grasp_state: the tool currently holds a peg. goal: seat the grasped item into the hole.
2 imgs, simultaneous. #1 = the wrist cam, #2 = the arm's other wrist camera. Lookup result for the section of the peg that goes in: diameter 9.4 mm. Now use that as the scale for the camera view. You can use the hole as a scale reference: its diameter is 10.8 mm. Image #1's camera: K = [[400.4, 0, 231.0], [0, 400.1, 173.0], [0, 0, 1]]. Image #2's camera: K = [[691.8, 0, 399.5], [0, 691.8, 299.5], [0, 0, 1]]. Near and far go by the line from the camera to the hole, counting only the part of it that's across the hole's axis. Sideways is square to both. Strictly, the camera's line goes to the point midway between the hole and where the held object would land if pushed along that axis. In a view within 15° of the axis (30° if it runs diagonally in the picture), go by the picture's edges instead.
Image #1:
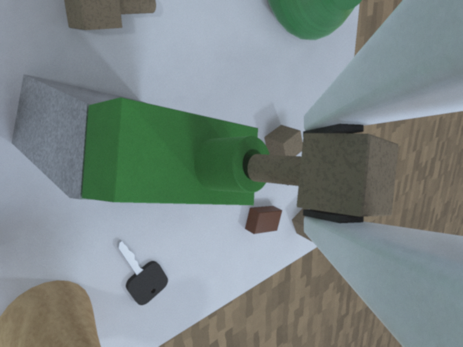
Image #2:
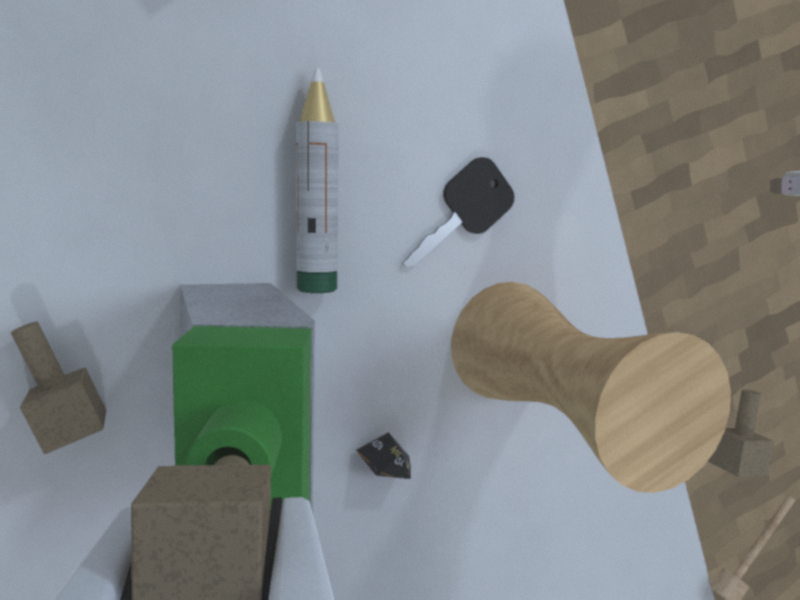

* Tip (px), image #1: (256, 167)
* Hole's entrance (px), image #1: (253, 164)
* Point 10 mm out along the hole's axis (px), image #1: (275, 164)
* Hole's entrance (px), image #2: (228, 468)
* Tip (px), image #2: (231, 475)
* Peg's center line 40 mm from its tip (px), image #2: (199, 556)
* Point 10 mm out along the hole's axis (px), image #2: (219, 487)
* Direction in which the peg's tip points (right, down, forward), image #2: [-0.11, -0.09, 0.99]
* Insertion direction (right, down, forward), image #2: [-0.05, -0.17, 0.98]
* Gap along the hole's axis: 2 mm
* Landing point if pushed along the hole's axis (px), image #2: (233, 471)
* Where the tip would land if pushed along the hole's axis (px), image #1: (251, 167)

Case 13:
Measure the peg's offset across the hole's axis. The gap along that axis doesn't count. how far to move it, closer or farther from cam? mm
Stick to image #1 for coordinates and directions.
farther, 1 mm

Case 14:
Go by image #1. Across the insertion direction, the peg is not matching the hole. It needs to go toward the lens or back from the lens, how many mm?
Back from the lens, 1 mm.

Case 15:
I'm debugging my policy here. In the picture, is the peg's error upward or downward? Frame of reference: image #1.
Downward

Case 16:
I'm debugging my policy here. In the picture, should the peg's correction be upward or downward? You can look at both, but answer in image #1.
Upward

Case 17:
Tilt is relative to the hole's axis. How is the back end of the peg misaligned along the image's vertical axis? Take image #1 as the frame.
Tilted down

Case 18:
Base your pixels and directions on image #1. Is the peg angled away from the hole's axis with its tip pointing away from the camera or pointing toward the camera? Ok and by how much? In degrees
Toward, 4 deg

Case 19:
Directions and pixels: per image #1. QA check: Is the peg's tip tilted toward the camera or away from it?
The tip is tilted 4° toward the camera.
